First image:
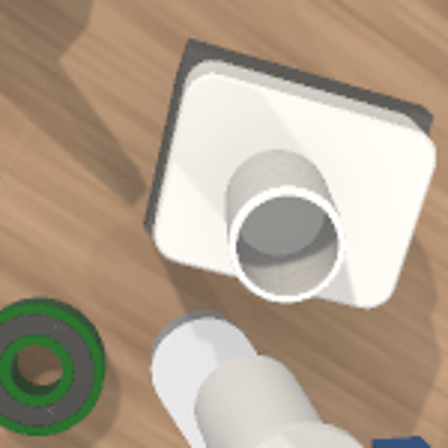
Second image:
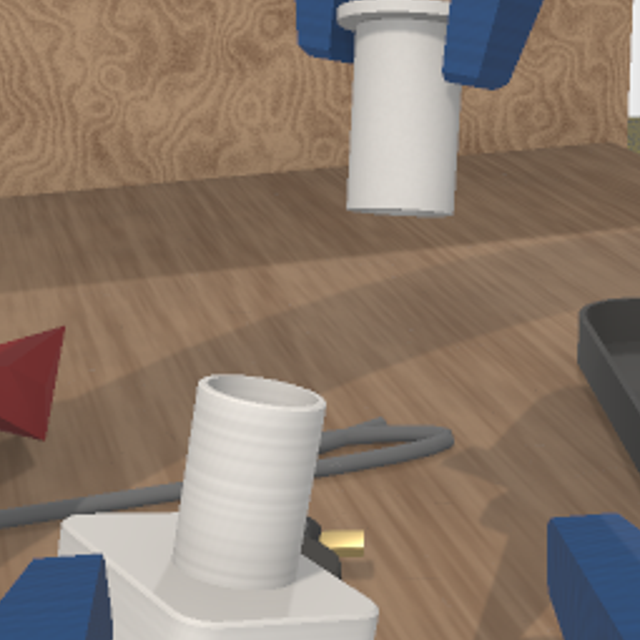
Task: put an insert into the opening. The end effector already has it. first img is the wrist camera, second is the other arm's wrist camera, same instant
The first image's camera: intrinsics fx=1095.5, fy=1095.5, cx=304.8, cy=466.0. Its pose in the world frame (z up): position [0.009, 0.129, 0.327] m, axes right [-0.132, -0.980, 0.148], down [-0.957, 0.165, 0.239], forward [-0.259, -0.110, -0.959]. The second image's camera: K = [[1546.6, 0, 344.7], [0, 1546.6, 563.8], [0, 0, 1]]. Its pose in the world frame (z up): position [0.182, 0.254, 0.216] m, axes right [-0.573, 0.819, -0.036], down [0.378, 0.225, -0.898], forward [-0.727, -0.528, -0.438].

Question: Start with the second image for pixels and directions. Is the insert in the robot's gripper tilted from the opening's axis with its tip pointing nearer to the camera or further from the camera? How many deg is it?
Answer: 9 degrees nearer
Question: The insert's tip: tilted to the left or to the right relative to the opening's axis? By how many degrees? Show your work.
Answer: Tip at [399, 212]
30 mm back along its center line: [411, 17]
If it were straight, that would be at [435, 17]
The difference has a component of 23.5 px to the left
At about 6.41 px/mm, that's 23.5 / 6.41 = 3.7 mm
Its rear end leans asin(3.7 / 30) = 7° that way, so its tip points to the right
Final answer: 7 degrees right
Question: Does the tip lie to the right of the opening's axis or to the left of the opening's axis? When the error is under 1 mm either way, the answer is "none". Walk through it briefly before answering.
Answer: Tip at [399, 212], opening at [263, 391]
Gap along the axis ≈ 31.1 mm
Pushed straight in, it lands at [365, 400]
Its miss has a component of 102.3 px to the right
Scale that way ≈ 6.09 px/mm
Offset = 102.3 / 6.09 = 16.8 mm
Final answer: right
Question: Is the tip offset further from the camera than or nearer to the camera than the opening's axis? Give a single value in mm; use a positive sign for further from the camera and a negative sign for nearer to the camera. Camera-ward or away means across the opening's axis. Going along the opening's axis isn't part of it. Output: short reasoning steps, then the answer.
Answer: The second image: tip at [399, 212], opening at [263, 391]
The first image: tip at [248, 405], opening at [287, 247]
Let g be the gap along the axis, d the offset away from the second image's camera, and s the offset to the right in the second image
s ≈ 16.8 mm
In the second image it looks 31.8 mm out along the axis: 0.98 g + 0.21 d - 0.01 s = 31.8
In the first image it looks 22.4 mm out along the axis: 0.29 g + 0.85 d + 0.43 s = 22.4
Solving: g = 31.1 mm, d = 7.3 mm
Final answer: 7.3
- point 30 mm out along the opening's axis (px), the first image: [301, 304]
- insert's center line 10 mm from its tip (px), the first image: [263, 434]
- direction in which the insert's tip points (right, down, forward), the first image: [-0.27, -0.49, 0.83]
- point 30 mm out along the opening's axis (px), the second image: [293, 204]
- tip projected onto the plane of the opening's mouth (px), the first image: [241, 333]
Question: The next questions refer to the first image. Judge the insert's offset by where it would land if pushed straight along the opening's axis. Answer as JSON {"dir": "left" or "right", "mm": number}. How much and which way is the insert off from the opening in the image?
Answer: {"dir": "left", "mm": 10.5}
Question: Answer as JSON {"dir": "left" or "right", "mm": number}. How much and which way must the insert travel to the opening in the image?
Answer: {"dir": "right", "mm": 10.5}
